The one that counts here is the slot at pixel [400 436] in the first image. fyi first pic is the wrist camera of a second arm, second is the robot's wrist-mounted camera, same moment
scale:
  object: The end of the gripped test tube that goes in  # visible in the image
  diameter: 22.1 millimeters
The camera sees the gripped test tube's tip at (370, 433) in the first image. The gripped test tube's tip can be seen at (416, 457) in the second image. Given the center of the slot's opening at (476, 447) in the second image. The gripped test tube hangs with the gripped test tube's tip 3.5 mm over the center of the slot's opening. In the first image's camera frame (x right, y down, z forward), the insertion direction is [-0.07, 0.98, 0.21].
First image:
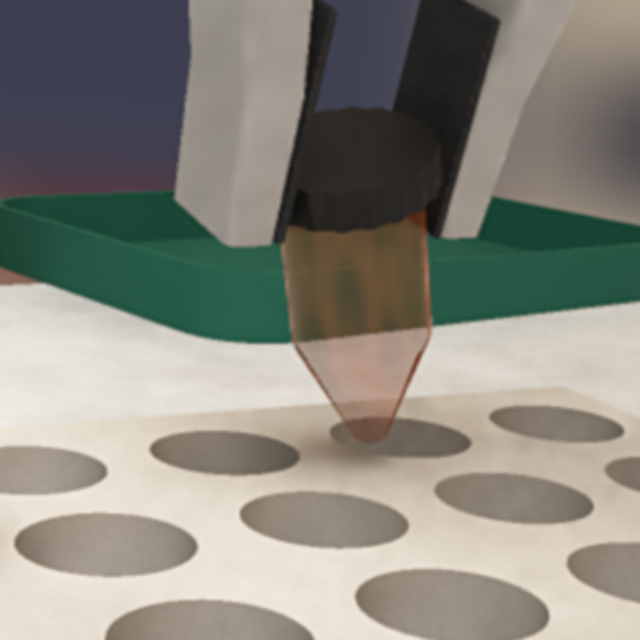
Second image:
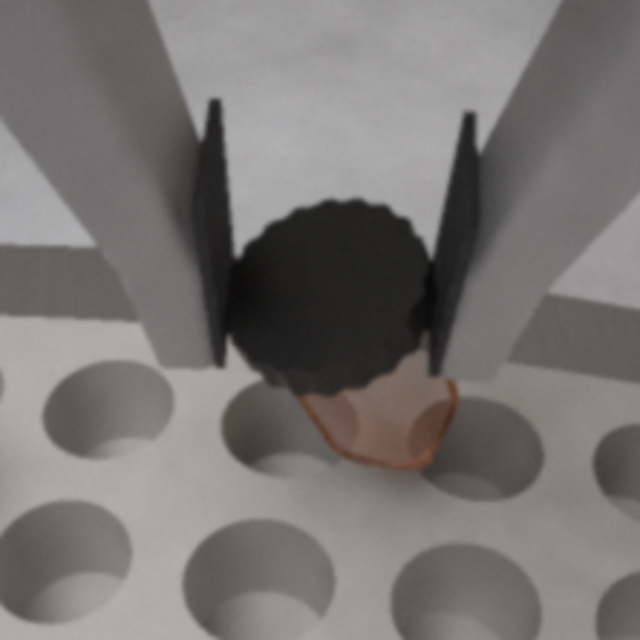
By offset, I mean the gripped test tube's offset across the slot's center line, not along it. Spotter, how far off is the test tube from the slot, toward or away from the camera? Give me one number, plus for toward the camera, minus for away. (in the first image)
+12 mm
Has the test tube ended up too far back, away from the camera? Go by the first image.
No
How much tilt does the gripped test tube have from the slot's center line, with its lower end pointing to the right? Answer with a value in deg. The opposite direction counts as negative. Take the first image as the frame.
7.4
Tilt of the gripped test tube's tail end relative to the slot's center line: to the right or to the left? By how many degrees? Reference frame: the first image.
left, 7.4 degrees
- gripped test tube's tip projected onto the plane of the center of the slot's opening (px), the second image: (414, 470)
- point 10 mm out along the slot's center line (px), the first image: (405, 380)
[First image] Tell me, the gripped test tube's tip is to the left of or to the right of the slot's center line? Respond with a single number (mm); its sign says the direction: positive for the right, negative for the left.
-5
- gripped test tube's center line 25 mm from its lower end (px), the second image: (378, 385)
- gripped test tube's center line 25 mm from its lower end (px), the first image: (359, 305)
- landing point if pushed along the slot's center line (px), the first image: (368, 453)
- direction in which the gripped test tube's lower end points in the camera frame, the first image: [0.09, 0.83, 0.54]
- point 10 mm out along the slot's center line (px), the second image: (485, 409)
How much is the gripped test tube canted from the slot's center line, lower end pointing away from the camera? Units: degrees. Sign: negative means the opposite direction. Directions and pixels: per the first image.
21.8
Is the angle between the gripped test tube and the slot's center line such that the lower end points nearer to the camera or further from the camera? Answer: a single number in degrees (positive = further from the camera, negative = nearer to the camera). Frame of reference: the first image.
21.8
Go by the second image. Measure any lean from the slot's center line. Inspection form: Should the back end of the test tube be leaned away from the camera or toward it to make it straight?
The back end should be leaned 16.3° away from the camera.
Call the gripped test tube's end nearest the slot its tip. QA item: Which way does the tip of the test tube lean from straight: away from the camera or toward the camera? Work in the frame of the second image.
The tip leans 16.3° away from the camera.
